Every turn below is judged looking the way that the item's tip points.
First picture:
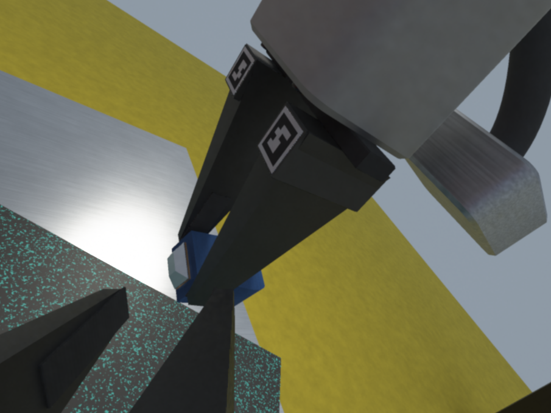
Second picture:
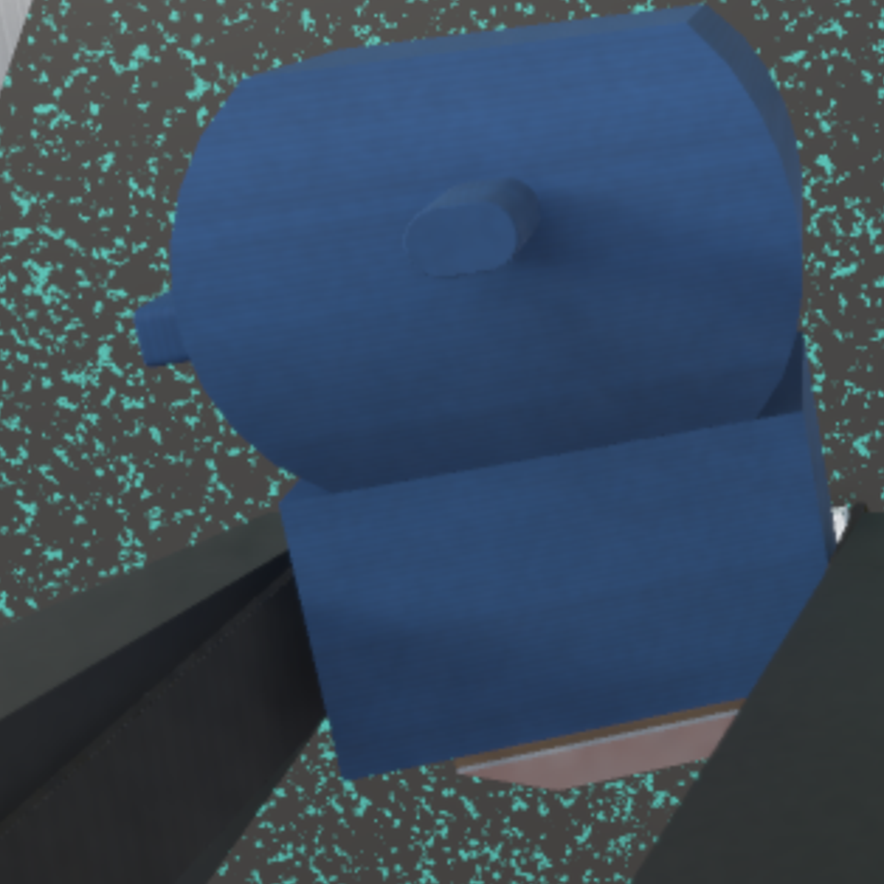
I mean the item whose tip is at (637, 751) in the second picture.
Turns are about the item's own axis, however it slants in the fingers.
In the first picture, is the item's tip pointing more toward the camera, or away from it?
toward
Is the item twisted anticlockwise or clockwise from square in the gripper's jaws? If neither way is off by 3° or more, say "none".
anticlockwise
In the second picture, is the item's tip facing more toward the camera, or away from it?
away
